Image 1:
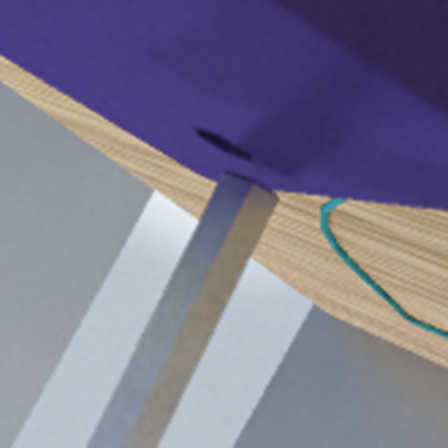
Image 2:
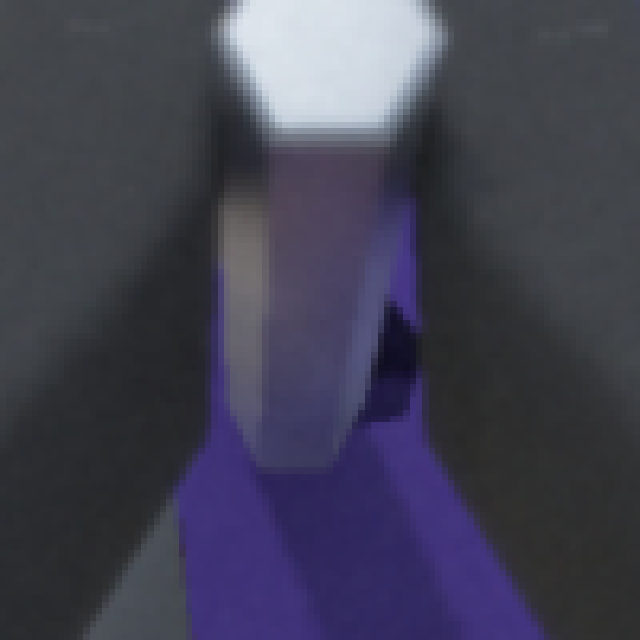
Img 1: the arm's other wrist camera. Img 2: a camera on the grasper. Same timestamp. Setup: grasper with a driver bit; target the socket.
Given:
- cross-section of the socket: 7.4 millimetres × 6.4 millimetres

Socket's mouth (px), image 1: (222, 144)
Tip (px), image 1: (250, 185)
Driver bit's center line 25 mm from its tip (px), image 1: (139, 409)
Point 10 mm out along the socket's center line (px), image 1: (174, 230)
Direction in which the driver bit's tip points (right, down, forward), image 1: [0.45, -0.89, 0.08]
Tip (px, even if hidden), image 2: (295, 403)
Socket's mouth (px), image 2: (360, 358)
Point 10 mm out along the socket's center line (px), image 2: (366, 302)
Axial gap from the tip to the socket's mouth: 2.5 mm
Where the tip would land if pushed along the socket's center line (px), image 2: (294, 416)
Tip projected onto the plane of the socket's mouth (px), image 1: (262, 163)

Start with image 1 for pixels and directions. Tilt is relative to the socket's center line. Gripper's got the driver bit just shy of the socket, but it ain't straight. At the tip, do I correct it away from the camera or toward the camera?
Toward

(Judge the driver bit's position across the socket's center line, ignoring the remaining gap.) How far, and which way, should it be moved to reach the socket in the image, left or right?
4.4 mm left

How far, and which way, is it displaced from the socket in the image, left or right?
4.4 mm right

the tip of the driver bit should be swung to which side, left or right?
right

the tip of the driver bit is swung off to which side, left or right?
left

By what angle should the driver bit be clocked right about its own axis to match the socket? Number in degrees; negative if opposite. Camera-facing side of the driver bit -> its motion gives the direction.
-10
